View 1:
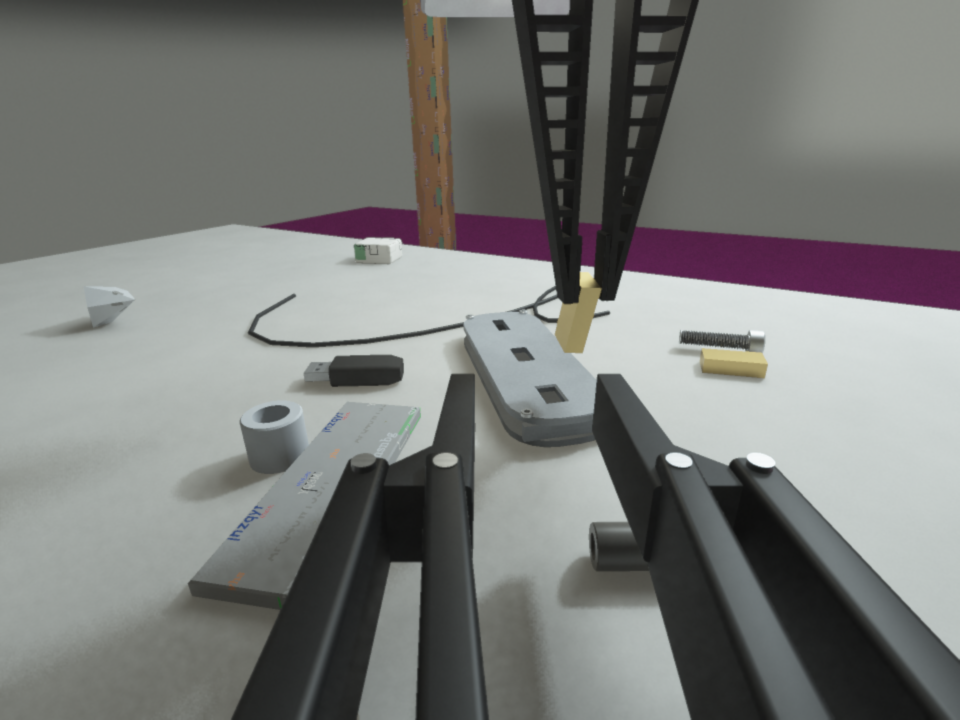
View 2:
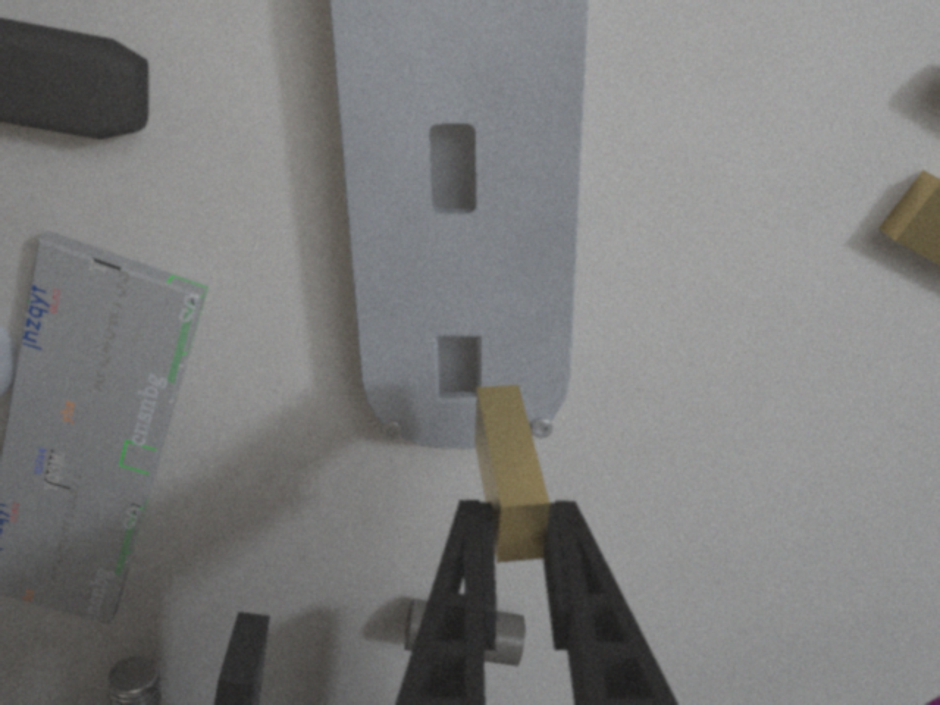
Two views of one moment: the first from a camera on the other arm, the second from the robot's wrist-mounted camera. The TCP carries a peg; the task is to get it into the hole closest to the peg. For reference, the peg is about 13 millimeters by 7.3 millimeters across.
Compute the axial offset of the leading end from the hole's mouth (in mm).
19.5 mm
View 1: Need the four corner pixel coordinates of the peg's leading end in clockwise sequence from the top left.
[554, 334], [571, 335], [582, 353], [564, 353]
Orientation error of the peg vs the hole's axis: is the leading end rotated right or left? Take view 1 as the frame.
left
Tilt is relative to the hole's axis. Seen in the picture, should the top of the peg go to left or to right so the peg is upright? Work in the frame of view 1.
left
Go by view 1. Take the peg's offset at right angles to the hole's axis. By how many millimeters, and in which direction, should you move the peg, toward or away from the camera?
4.1 mm toward the camera
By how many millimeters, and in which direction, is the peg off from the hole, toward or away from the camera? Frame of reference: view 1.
4.1 mm away from the camera
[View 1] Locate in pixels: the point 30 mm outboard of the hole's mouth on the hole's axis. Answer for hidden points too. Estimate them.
[553, 320]
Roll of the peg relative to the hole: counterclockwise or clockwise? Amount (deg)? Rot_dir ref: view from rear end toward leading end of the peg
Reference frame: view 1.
clockwise, 2°
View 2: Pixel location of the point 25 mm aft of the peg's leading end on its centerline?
[520, 524]
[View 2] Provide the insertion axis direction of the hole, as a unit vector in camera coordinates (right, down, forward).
[-0.01, -0.46, 0.89]
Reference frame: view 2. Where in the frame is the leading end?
[496, 414]
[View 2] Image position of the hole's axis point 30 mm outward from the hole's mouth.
[456, 457]
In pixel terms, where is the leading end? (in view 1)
[568, 343]
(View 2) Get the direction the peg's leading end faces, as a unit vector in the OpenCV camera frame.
[-0.13, -0.62, 0.78]
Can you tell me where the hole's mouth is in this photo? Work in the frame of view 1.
[551, 393]
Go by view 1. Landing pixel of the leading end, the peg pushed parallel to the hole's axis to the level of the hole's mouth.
[565, 389]
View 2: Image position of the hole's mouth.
[457, 370]
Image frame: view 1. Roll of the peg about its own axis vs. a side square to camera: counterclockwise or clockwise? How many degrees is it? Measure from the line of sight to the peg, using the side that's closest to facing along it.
counterclockwise, 25°
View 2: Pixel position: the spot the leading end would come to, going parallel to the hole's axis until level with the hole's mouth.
[492, 361]
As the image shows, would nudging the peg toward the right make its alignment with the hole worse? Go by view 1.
Yes
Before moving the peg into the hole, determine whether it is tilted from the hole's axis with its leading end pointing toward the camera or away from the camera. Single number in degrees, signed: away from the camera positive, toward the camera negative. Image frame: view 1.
8
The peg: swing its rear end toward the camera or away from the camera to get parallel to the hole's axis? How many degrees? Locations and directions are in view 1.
away, 8°
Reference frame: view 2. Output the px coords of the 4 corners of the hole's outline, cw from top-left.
[437, 339], [477, 338], [478, 399], [439, 399]
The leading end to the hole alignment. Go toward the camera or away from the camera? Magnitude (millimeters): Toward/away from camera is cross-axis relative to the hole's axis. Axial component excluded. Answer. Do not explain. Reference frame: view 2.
away, 1.7 mm
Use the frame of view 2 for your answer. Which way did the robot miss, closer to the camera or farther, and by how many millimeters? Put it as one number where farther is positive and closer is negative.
-1.7 mm
